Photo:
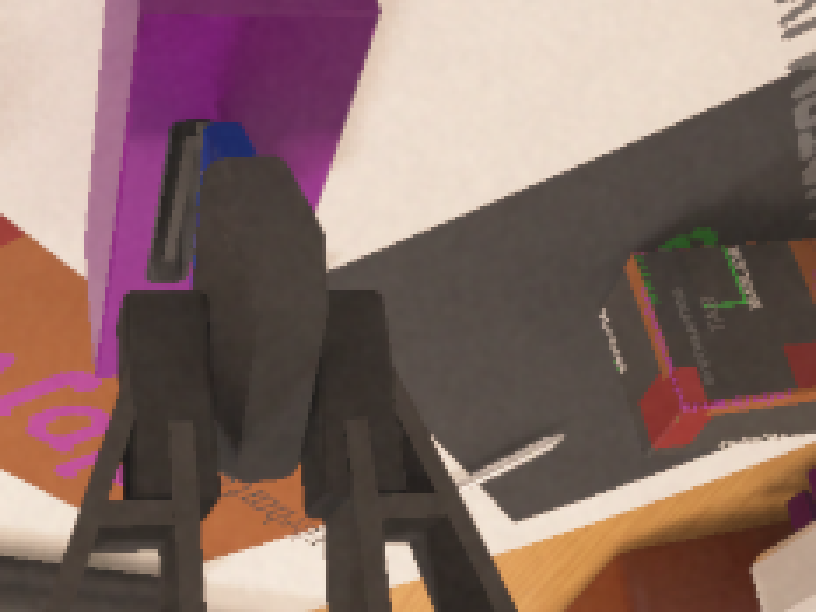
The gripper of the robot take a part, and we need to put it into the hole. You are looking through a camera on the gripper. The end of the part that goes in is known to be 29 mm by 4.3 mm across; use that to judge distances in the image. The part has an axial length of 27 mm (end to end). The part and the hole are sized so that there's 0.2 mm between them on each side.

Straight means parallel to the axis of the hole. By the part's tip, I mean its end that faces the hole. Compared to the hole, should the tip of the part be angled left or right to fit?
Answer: Right.
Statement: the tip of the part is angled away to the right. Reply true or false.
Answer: false
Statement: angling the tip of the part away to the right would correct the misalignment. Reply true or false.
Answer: true
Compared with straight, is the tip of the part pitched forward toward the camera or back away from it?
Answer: The tip is pitched back away from the camera.
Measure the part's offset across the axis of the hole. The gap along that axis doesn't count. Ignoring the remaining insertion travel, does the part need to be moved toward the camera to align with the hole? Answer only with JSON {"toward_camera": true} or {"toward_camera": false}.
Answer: {"toward_camera": false}
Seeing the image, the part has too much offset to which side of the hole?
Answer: The right
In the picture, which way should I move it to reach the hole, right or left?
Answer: left
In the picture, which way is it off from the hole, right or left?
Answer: right
